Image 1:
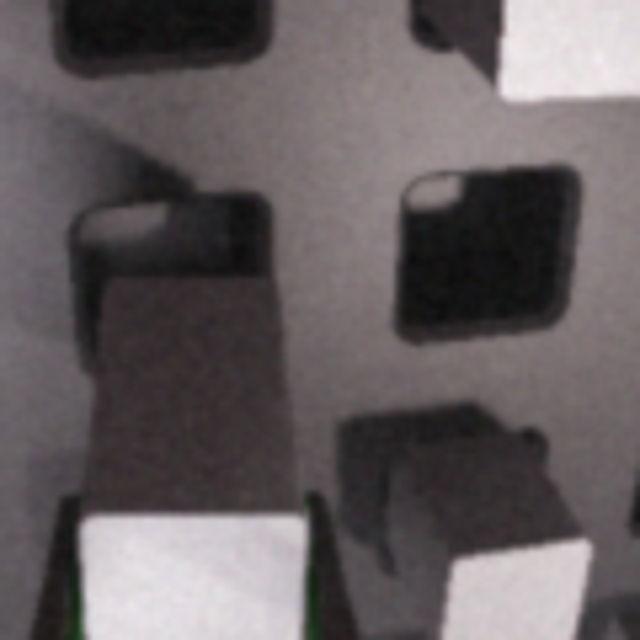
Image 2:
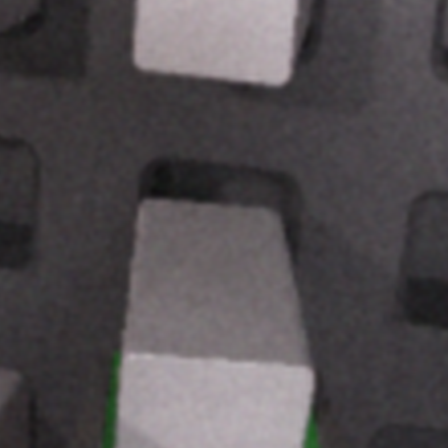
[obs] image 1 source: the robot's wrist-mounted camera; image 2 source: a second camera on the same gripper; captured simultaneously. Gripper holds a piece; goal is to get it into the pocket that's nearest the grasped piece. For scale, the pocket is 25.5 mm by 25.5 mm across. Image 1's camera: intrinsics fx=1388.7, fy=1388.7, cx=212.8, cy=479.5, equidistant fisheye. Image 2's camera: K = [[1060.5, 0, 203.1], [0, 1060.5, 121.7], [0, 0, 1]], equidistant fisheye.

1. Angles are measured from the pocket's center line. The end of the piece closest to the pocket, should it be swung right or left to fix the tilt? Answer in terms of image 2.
It should be swung right.
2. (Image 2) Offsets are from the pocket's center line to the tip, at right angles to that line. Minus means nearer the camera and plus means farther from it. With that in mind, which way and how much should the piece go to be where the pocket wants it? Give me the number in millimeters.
+1.3 mm
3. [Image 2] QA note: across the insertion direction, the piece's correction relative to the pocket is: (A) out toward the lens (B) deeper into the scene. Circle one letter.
B
